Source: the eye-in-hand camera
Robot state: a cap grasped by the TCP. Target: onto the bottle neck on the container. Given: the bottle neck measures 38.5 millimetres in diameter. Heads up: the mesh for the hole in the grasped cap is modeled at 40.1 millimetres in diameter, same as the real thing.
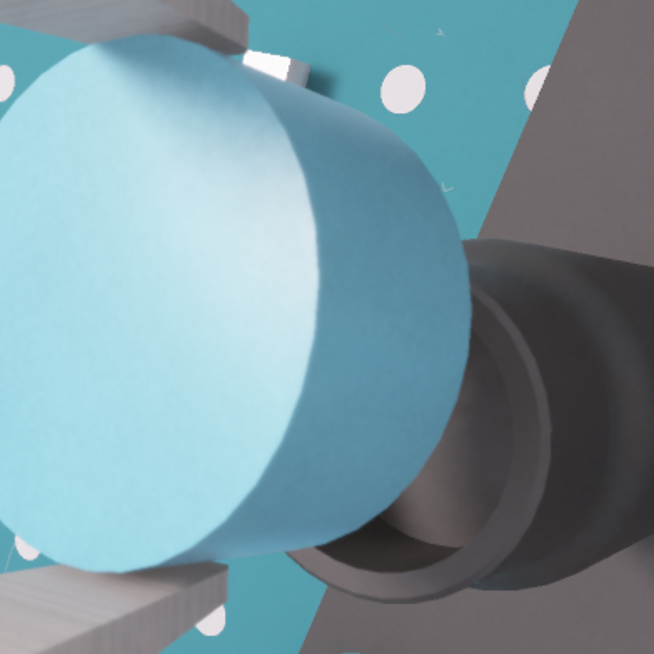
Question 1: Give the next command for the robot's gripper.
Swing the cap's tail end 4° down in the image and 4° closer to the camera, pivoting on its leading end. Shift the cap 11.3 mm down in the image. Then guide it straight on.

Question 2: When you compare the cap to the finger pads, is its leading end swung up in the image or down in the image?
Down
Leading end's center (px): (263, 322)
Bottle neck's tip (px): (371, 427)
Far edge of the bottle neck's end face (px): (233, 430)
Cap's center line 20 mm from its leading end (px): (114, 302)
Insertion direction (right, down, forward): [0.63, 0.01, 0.77]
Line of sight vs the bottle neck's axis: 28°
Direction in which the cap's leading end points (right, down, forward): [0.68, 0.08, 0.73]
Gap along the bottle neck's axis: 20.2 mm
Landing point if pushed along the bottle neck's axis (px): (364, 324)
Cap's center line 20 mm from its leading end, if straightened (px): (126, 319)
